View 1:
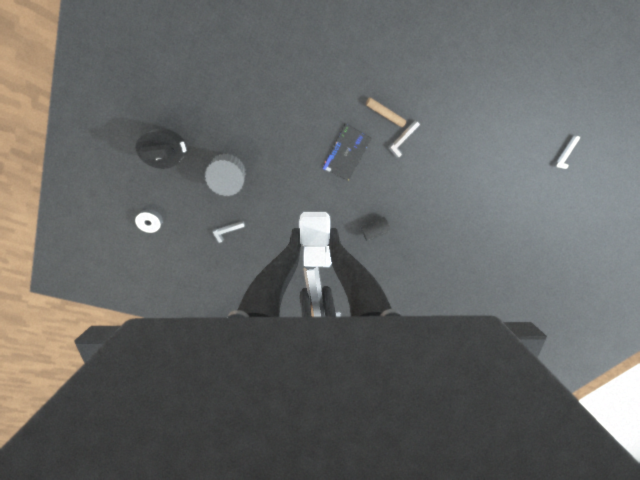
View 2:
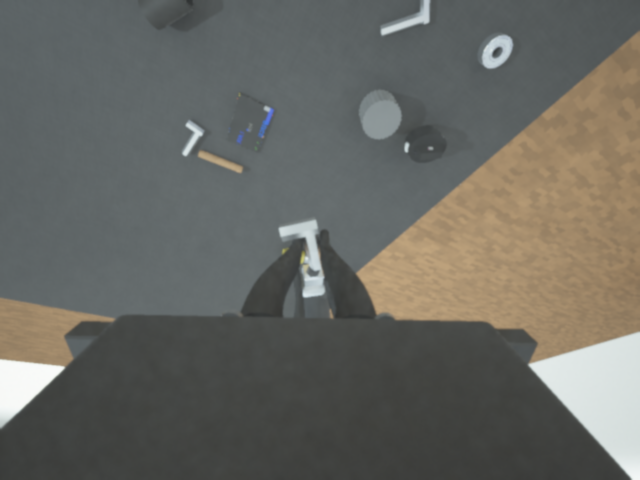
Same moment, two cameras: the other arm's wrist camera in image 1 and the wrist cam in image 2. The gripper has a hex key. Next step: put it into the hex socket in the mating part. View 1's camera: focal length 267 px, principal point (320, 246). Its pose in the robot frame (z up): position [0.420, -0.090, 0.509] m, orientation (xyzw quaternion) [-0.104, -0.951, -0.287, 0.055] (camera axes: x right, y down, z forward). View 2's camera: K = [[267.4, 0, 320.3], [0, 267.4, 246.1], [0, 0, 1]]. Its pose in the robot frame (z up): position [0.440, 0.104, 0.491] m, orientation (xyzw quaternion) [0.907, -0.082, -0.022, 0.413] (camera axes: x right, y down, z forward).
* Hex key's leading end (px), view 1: (310, 266)
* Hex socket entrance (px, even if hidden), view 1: (314, 262)
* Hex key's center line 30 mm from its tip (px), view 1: (318, 314)
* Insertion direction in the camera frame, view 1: [0.01, -0.93, -0.36]
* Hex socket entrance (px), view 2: (313, 271)
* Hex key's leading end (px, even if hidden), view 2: (316, 265)
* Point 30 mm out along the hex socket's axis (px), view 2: (314, 243)
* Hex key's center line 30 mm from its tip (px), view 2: (309, 232)
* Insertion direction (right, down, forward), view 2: [-0.05, 0.49, 0.87]
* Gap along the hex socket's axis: 3 mm
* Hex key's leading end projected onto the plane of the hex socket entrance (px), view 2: (316, 267)
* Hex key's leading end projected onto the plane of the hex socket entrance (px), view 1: (310, 261)
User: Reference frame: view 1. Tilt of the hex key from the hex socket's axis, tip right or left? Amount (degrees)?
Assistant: Left, 7 degrees
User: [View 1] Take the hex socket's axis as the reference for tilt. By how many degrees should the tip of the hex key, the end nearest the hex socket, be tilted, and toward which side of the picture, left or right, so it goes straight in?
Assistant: 7° to the right
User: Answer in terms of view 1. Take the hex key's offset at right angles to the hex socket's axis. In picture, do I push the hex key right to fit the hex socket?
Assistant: Yes
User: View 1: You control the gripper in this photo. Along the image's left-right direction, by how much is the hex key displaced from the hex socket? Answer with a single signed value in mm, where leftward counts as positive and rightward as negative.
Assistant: +2 mm
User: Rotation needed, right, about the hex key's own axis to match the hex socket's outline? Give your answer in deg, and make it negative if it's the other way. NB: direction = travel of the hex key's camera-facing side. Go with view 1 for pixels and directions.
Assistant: 2
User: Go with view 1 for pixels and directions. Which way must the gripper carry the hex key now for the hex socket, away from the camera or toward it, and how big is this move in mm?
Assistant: Toward the camera, 2 mm.
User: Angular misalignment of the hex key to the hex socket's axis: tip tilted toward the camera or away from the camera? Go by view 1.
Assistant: Toward
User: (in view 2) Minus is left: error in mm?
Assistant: 2 mm
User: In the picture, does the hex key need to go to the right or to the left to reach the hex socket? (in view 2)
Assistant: It needs to go to the left.
